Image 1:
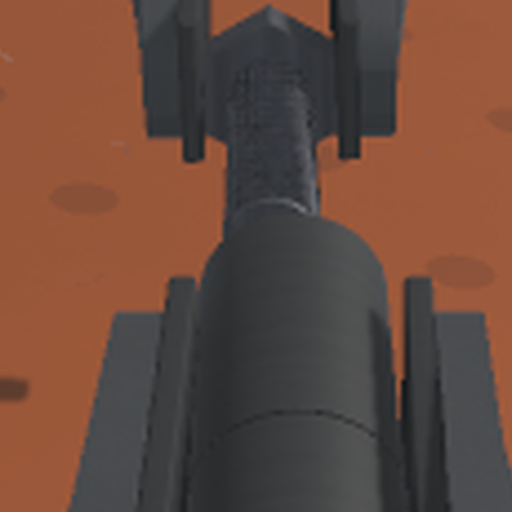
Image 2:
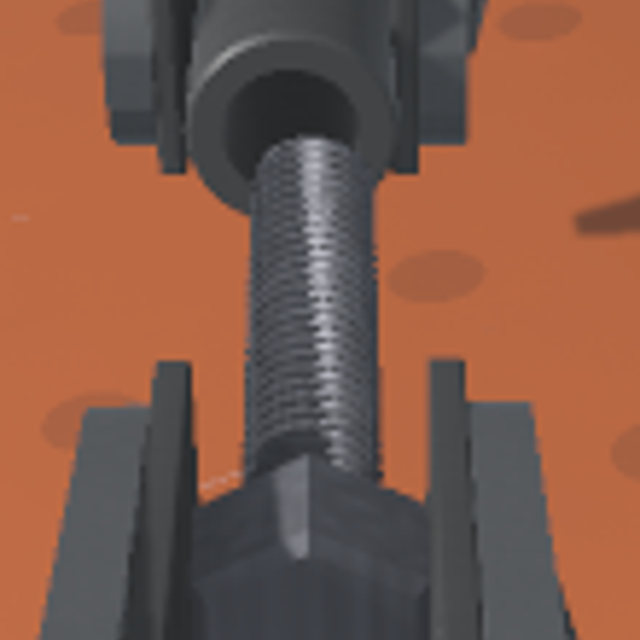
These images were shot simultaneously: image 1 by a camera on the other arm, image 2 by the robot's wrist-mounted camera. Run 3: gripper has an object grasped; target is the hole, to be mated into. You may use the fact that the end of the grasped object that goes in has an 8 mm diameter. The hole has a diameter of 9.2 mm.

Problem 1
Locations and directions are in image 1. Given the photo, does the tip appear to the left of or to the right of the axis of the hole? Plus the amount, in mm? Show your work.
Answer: Tip at (273, 244), hole at (293, 292)
Gap along the axis ≈ 7.3 mm
Pushed straight in, it lands at (273, 293)
Its miss has a component of 19.9 px left
Scale that way ≈ 13.29 px/mm
Offset = 19.9 / 13.29 = 1.5 mm
Answer: left, 1.5 mm
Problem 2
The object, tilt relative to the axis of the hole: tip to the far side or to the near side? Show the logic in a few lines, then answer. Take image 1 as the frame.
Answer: Tip at (273, 244)
30 mm back along its center line: (271, 115)
If it were straight, that would be at (272, 78)
The difference has a component of 35.6 px to the far side
At about 9.92 px/mm, that's 35.6 / 9.92 = 3.6 mm
Its tail end leans asin(3.6 / 30) = 7° that way, so its tip points to the near side
Answer: near side
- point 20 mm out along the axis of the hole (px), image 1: (290, 167)
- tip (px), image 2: (312, 185)
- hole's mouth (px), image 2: (291, 133)
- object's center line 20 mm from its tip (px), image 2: (312, 382)
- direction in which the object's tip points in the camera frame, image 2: [-0.02, -0.70, 0.71]
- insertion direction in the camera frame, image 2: [-0.01, -0.61, 0.79]
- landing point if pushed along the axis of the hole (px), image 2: (313, 134)
